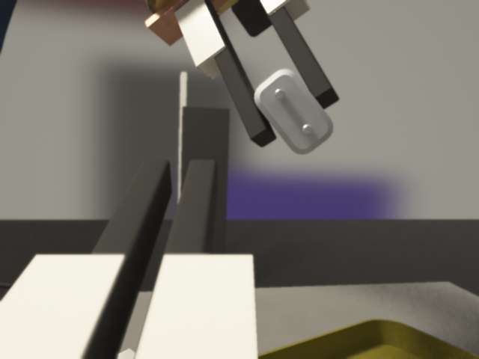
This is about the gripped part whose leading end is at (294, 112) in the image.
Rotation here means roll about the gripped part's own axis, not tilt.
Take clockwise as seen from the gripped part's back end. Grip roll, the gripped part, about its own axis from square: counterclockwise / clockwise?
Clockwise

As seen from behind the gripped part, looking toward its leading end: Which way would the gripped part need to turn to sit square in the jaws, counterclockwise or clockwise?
Counterclockwise

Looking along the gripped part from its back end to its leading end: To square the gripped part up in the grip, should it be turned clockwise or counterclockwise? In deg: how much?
Counterclockwise, 6°

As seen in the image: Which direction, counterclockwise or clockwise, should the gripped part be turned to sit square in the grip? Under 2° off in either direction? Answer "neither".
Clockwise
